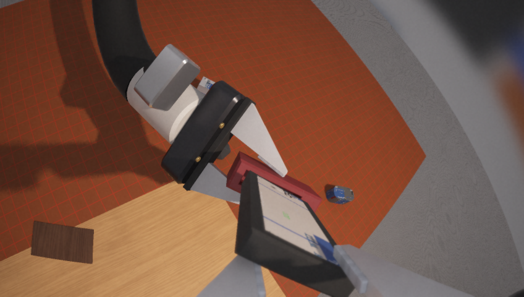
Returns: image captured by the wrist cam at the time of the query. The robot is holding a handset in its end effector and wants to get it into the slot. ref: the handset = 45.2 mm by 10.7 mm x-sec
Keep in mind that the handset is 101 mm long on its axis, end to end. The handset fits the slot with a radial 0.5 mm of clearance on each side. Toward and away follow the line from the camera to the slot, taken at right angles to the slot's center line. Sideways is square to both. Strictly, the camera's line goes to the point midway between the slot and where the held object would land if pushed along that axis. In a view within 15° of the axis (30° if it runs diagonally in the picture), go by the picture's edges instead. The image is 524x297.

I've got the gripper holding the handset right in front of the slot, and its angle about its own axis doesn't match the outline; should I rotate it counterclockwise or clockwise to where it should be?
Rotate it 3° counterclockwise.

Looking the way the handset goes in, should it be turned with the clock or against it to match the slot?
Against it

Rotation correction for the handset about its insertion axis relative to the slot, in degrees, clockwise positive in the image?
-3

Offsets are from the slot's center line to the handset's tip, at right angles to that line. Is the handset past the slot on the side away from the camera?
No

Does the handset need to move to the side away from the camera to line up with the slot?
Yes

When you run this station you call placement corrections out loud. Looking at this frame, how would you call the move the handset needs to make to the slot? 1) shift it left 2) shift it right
1

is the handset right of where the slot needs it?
yes

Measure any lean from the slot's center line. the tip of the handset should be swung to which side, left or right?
left

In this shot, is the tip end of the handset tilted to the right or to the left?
It's tilted to the right.

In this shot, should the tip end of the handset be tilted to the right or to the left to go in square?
It should be tilted to the left.

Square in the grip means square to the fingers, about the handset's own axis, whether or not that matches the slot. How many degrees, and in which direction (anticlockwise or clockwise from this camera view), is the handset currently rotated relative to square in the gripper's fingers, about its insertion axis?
30°, clockwise

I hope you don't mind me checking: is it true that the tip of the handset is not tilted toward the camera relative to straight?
Yes
